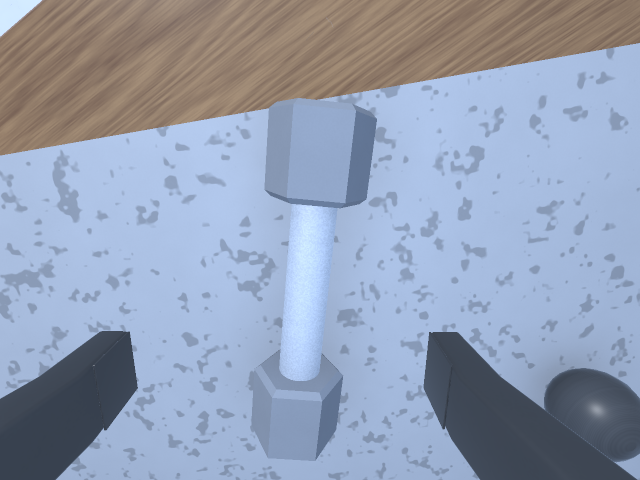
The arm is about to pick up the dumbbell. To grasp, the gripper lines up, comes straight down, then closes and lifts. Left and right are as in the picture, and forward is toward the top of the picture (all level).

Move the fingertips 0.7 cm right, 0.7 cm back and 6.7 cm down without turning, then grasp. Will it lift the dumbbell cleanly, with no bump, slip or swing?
No.

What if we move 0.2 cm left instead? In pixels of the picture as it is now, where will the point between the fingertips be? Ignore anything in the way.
(275, 360)

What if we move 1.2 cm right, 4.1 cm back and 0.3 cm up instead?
(317, 468)
